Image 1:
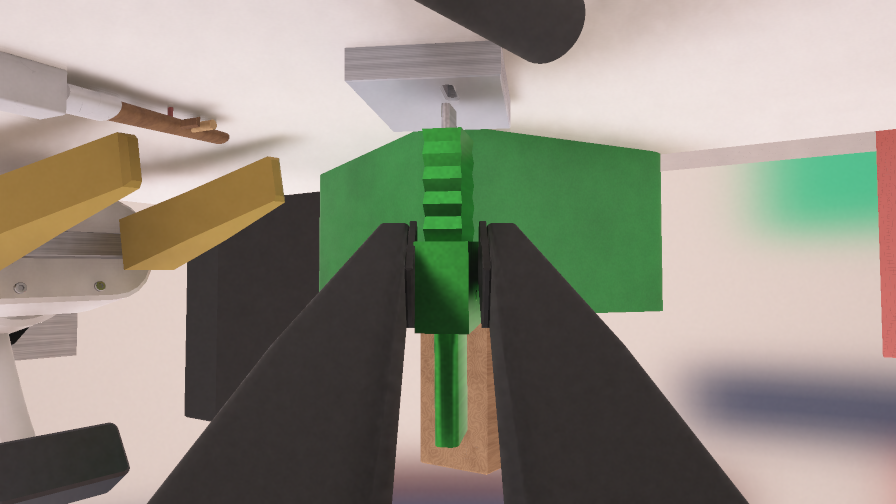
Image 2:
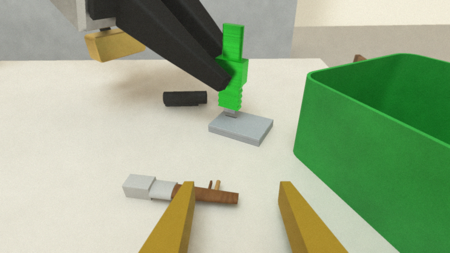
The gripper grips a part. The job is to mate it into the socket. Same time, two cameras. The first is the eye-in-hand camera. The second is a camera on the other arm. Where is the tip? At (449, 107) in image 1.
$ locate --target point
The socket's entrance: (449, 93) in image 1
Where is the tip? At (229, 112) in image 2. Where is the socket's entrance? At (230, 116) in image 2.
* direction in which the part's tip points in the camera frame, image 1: [-0.01, -1.00, -0.01]
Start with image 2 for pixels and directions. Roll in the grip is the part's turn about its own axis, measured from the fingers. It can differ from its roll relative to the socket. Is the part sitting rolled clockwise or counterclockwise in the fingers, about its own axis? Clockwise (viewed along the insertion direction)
counterclockwise
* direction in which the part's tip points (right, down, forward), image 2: [-0.03, 0.82, 0.58]
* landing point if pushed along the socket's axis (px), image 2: (229, 115)
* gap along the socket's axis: 4.2 mm
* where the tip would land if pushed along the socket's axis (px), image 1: (449, 91)
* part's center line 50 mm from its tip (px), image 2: (231, 64)
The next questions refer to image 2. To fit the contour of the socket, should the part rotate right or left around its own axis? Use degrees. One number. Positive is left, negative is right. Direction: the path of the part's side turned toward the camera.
2.0
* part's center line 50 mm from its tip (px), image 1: (450, 305)
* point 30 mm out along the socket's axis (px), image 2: (230, 89)
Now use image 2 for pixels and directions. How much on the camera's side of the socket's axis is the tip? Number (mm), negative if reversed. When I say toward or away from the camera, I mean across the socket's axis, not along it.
-0.8
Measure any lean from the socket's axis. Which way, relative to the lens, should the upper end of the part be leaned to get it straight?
Away from the lens
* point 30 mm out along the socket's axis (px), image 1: (449, 209)
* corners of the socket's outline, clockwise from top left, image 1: (441, 85), (451, 85), (458, 99), (448, 100)
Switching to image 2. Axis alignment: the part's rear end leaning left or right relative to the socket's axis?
right
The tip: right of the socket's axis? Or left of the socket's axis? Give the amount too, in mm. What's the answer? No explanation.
left, 1.4 mm
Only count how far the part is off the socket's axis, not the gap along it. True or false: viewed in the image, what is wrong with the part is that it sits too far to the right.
False
